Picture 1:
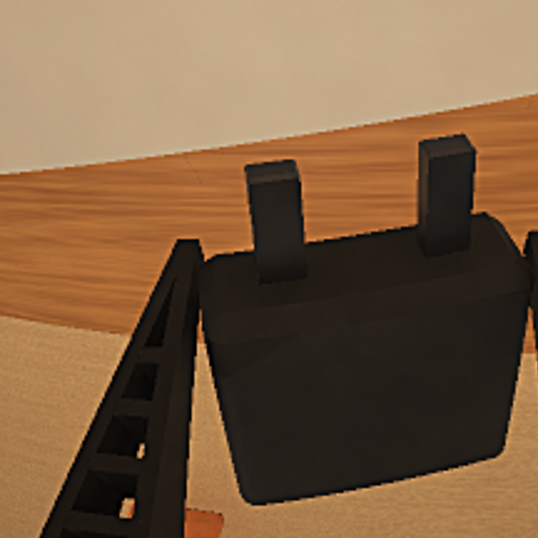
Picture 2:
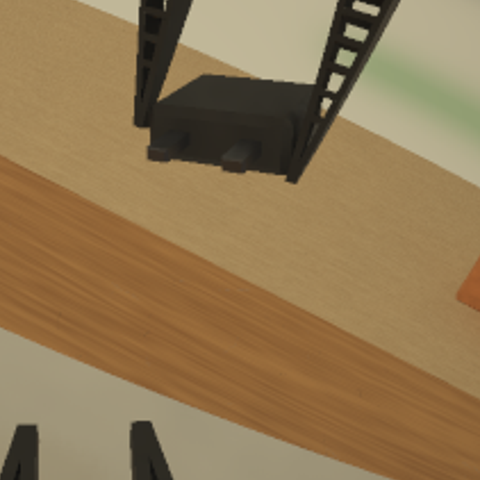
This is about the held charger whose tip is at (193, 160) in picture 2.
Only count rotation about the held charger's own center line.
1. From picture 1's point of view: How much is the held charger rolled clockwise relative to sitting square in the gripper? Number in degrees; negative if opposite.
-13
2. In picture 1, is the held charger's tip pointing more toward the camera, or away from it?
Toward
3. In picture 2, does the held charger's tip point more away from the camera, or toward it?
Toward
